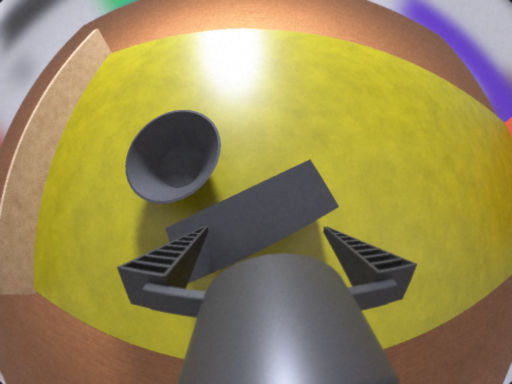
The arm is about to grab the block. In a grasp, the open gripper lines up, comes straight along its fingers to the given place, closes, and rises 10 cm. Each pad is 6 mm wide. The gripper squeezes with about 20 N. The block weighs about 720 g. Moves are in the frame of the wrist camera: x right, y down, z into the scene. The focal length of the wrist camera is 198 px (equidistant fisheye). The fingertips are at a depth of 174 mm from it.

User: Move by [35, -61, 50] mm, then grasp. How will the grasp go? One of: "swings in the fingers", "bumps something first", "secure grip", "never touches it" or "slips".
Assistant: slips

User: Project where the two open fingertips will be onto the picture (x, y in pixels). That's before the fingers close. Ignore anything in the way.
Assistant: [248, 167] and [336, 169]

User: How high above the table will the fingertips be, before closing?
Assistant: 61 mm
